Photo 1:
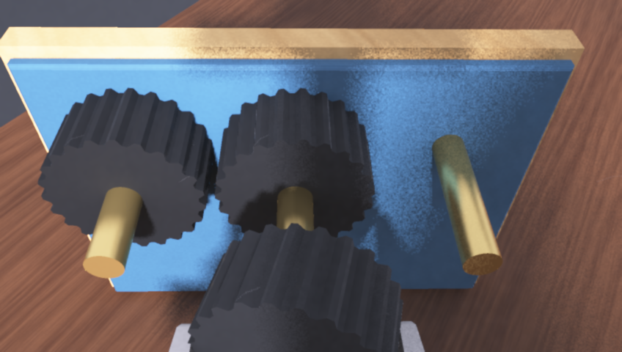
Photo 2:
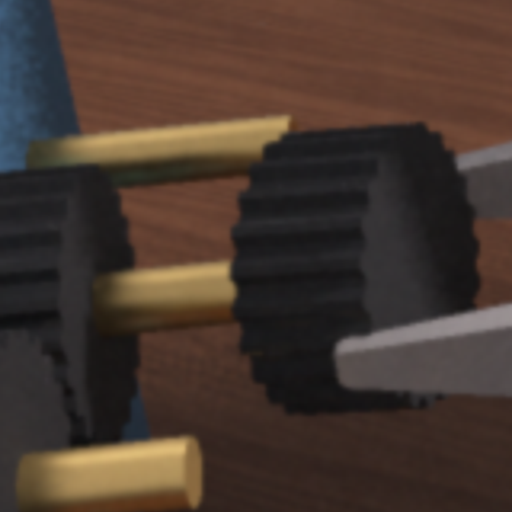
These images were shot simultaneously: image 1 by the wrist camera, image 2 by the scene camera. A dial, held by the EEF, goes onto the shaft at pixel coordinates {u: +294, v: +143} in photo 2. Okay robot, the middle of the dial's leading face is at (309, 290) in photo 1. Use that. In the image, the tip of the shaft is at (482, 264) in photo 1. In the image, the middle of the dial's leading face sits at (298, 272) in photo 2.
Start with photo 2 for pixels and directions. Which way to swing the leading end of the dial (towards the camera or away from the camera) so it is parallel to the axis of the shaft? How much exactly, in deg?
15° towards
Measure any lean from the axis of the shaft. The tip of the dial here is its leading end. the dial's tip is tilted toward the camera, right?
no
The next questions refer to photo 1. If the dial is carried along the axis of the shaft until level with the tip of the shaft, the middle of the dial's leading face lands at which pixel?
(308, 265)
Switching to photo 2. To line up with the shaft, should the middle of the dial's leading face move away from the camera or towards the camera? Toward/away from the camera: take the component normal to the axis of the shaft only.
Away
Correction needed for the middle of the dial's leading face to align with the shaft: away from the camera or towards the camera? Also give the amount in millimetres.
29 mm away
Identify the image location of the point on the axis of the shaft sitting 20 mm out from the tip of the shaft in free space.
(448, 128)
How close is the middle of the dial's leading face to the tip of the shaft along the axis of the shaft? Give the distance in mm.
5 mm
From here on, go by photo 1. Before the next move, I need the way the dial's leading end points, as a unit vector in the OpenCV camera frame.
[0.22, -0.63, 0.75]
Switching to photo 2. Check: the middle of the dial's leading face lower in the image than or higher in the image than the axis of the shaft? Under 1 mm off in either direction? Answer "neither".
Lower
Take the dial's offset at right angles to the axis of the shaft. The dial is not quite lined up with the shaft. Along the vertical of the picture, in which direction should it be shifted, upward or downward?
Upward
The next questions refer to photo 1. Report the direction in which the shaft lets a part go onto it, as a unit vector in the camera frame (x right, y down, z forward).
[-0.02, -0.73, 0.69]
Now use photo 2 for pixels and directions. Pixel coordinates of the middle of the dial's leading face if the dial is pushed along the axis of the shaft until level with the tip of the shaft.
(252, 277)
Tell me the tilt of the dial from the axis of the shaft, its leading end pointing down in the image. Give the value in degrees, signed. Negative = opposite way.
-1
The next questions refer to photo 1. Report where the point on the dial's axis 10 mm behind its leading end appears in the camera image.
(296, 337)
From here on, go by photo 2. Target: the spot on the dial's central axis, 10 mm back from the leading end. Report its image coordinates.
(376, 267)
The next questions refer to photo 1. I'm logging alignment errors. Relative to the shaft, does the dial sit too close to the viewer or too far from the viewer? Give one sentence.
It sits too close to the viewer.
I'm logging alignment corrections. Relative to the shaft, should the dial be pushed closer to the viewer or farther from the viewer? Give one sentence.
It should be pushed farther from the viewer.
